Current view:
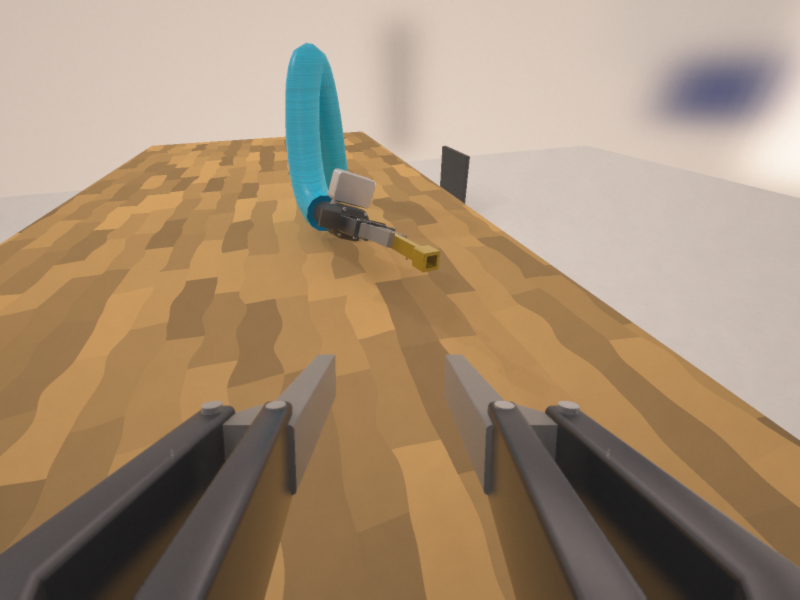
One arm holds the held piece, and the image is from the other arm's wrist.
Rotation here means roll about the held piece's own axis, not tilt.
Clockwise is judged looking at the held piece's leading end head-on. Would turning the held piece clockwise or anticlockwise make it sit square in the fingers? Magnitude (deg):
clockwise, 17 deg
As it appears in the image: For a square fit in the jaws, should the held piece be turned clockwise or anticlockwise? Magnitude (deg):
clockwise, 17 deg
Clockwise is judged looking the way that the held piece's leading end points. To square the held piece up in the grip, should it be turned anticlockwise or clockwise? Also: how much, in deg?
anticlockwise, 17 deg
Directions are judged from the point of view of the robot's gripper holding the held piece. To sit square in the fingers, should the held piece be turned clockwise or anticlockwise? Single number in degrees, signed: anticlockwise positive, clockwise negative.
17
